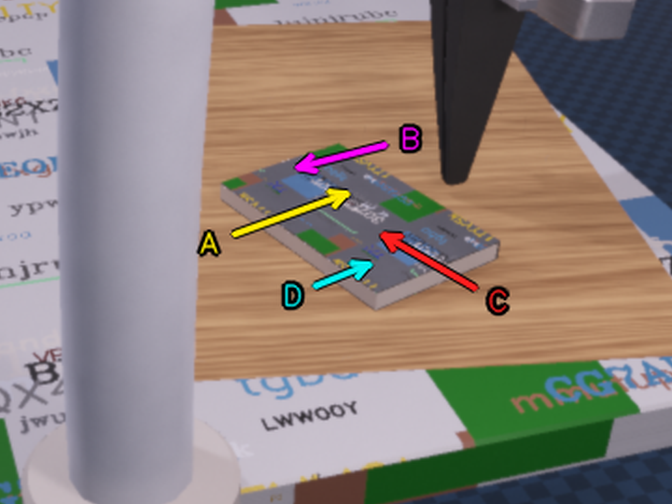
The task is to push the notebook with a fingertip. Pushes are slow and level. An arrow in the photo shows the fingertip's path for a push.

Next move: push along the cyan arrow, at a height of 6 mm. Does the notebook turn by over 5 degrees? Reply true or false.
true
